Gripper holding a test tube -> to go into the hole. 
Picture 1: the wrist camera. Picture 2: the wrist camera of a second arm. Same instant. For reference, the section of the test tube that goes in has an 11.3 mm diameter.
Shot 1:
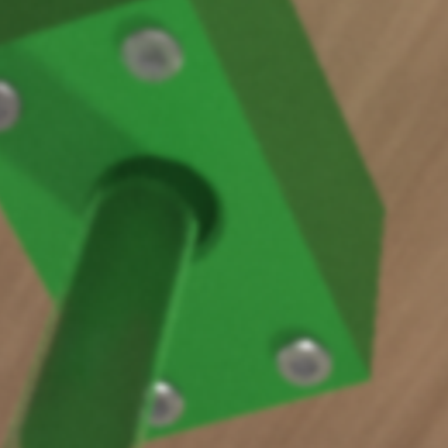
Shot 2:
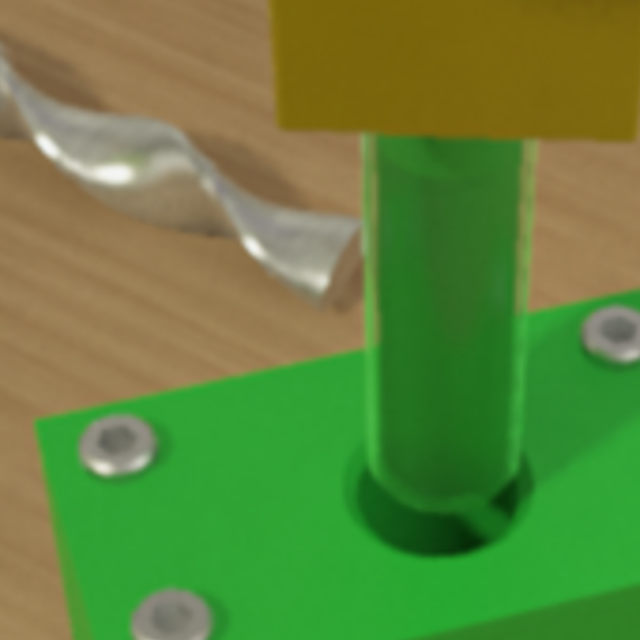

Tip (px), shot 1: (143, 219)
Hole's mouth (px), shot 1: (156, 213)
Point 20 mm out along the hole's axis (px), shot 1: (119, 338)
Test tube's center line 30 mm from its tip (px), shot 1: (81, 421)
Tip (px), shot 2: (443, 460)
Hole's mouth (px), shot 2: (438, 484)
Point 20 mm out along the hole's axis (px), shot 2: (441, 297)
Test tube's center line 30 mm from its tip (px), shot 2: (448, 161)
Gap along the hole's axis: 2 mm
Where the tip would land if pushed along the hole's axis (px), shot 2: (443, 473)
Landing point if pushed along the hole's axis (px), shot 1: (145, 210)

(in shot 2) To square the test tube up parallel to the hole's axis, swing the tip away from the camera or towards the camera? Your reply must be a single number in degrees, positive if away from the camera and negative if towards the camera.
0

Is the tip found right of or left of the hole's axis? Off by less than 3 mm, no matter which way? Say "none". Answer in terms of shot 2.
none

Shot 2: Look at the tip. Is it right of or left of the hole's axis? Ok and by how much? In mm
0 mm

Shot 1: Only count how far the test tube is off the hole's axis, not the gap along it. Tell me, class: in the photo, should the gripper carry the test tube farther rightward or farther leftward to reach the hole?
It should carry it farther rightward.
